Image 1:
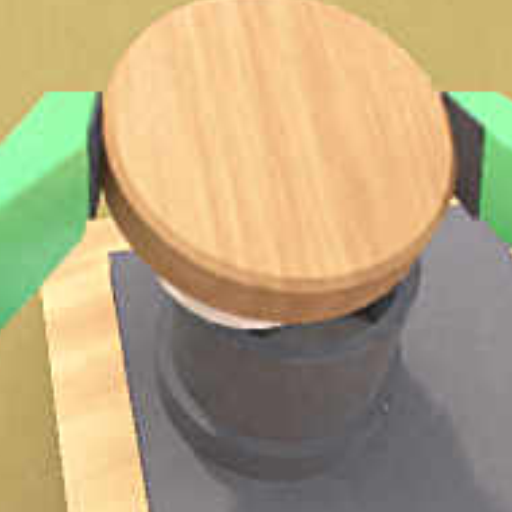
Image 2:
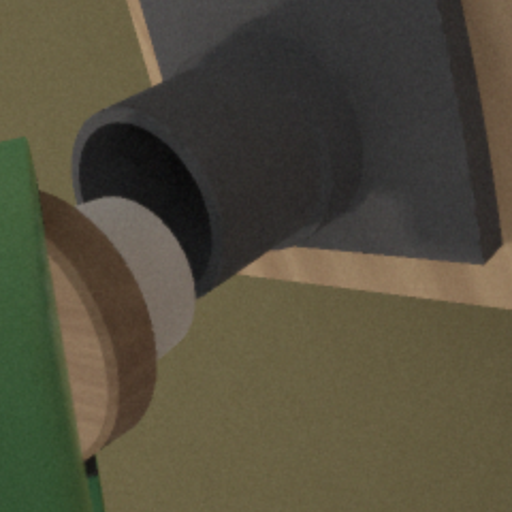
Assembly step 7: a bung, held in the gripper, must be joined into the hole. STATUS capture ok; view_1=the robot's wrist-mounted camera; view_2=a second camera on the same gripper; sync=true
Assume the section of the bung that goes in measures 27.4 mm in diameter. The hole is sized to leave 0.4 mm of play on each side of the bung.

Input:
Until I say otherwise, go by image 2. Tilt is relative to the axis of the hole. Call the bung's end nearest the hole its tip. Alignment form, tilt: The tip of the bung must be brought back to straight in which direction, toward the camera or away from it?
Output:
The tip must be brought back 7° toward the camera.
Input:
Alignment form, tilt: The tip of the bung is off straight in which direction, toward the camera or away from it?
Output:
The tip is off straight by 7° away from the camera.
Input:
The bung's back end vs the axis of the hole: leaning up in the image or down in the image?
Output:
Up
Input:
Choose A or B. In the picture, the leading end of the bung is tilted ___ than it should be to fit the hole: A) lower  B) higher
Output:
A
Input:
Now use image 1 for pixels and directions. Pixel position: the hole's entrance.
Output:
[297, 248]
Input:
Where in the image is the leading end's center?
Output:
[242, 235]
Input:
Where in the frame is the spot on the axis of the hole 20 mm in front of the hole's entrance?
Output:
[316, 156]
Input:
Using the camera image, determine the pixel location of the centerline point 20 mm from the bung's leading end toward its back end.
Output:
[275, 148]
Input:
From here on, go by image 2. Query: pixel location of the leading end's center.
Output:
[129, 275]
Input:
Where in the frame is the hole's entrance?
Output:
[141, 208]
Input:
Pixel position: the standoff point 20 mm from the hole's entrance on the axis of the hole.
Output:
[44, 263]
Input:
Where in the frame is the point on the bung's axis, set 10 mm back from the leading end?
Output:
[84, 300]
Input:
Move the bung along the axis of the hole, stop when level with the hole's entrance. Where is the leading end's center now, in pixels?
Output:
[160, 257]
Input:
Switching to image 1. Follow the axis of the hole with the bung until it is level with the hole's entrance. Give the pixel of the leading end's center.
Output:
[239, 263]
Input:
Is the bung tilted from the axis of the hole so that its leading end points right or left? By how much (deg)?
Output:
Left, 6°
